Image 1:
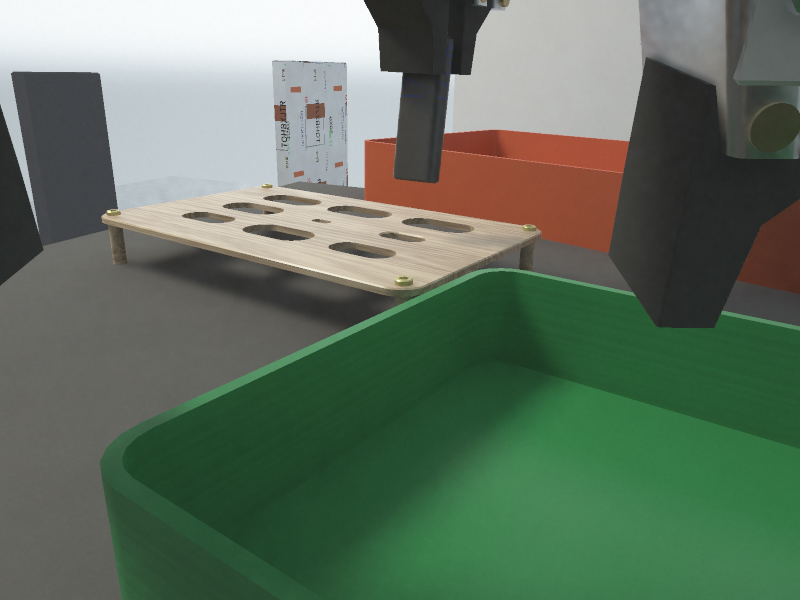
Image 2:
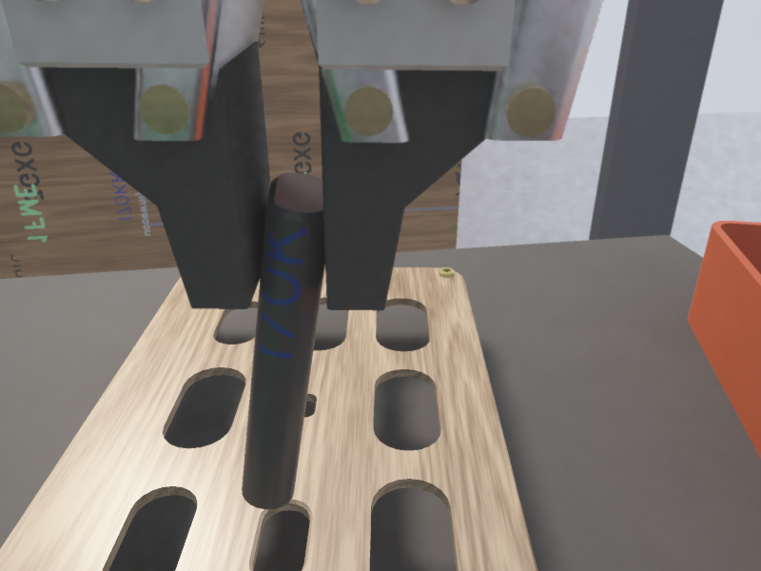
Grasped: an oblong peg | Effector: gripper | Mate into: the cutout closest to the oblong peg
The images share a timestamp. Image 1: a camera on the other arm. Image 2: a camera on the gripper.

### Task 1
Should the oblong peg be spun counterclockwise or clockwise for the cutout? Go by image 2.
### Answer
Clockwise

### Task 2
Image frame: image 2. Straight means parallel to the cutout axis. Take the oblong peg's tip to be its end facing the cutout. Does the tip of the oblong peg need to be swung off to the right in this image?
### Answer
Yes.

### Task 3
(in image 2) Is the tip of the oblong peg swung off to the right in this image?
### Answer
No.

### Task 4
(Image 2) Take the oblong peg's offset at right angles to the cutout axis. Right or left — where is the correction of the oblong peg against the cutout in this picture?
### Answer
Right

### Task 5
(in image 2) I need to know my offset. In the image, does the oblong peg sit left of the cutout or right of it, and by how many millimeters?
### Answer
Left of it, 1.0 mm

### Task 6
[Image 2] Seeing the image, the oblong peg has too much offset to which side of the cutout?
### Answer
The left

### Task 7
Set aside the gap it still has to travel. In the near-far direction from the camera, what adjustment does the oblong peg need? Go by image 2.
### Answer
Move it farther from the camera.

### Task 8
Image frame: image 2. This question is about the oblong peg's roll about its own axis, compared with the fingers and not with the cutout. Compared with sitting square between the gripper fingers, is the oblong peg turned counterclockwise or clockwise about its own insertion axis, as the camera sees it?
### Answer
Counterclockwise
